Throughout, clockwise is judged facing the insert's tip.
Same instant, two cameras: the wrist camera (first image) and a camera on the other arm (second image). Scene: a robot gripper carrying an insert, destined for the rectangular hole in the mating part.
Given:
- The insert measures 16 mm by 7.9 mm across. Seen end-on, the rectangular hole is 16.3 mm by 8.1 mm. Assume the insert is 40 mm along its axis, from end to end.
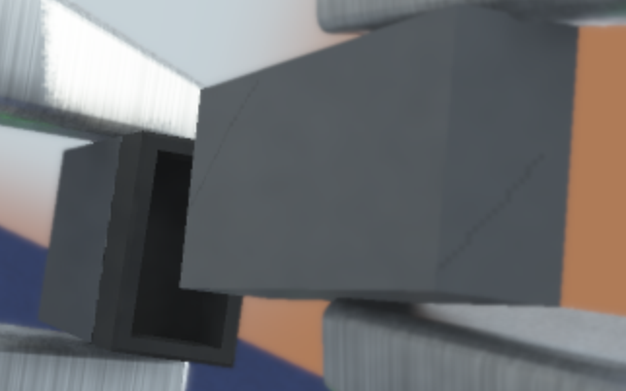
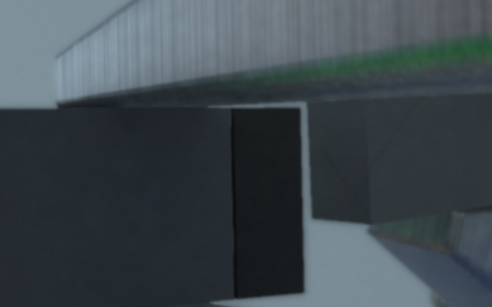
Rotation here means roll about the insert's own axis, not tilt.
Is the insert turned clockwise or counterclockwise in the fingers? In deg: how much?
Counterclockwise, 10 degrees
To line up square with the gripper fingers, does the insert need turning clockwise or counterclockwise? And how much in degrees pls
Clockwise, 10 degrees
